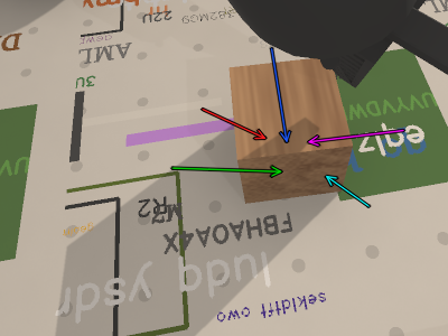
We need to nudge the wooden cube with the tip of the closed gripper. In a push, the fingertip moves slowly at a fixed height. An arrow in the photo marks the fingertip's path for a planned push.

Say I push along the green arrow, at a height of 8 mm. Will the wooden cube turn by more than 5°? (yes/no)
yes
